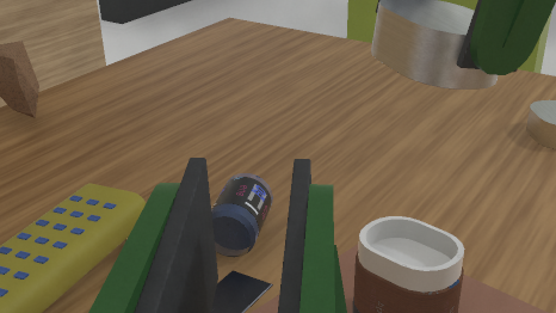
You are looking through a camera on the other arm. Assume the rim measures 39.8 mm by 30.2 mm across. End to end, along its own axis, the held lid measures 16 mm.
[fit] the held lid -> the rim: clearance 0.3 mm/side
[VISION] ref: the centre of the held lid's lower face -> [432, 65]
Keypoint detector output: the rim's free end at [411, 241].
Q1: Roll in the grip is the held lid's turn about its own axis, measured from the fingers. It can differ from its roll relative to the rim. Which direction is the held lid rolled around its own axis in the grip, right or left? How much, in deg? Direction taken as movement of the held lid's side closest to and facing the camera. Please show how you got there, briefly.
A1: Across its lower end, its midline runs from [388, 67] to [473, 64]
Square in the fingers, that would run from [388, 67] to [473, 64]
So it's rolled about 0°
=> 0°
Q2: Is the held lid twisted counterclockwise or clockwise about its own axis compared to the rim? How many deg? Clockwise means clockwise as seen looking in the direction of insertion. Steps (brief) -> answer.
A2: Across its lower end, its midline runs from [388, 67] to [473, 64]
Matched to the rim, that would run from [402, 73] to [459, 58]
So it's rolled about 22° clockwise
=> 22° clockwise
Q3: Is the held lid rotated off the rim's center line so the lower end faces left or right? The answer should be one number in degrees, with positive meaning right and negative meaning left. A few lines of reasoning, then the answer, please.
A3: Lower end at [432, 65]
10 mm back along its center line: [439, 34]
If it were straight, that would be at [435, 34]
The difference has a component of 3.6 px right
At about 3.28 px/mm, that's 3.6 / 3.28 = 1.1 mm
Its top leans asin(1.1 / 10) = 6° that way, so its lower end points left
=> -6
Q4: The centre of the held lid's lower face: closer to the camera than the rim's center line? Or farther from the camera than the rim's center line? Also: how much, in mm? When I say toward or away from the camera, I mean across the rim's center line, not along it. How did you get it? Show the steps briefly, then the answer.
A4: Lower end at [432, 65], rim at [411, 241]
Gap along the axis ≈ 69.8 mm
Pushed straight on, it lands at [413, 251]
Its miss has a component of 9.1 px closer to the camera
Scale that way ≈ 1.46 px/mm
Offset = 9.1 / 1.46 = 6.2 mm
=> 6.2 mm closer
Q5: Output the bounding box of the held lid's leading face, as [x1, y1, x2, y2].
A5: [371, 44, 496, 90]
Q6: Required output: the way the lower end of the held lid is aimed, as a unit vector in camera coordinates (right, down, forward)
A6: [-0.13, 0.86, 0.50]
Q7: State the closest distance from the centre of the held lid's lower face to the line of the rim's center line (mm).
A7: 6.3
